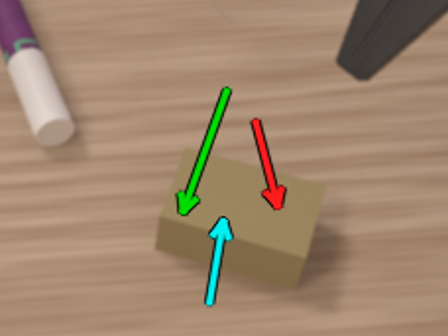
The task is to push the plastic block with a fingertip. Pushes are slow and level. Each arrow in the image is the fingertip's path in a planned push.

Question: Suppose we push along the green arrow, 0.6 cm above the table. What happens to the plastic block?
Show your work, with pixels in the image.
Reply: The push goes from [226, 90] to [183, 211].
In the image, it goes mostly down.
The center of mass is at [239, 217]. Projected to the push's height, it's at [237, 225].
The push's line passes left of the center of mass.
Pushing down, left of the center of mass, turns it counterclockwise.
Answer: It slides, and turns counterclockwise by about 30° (seen from above).
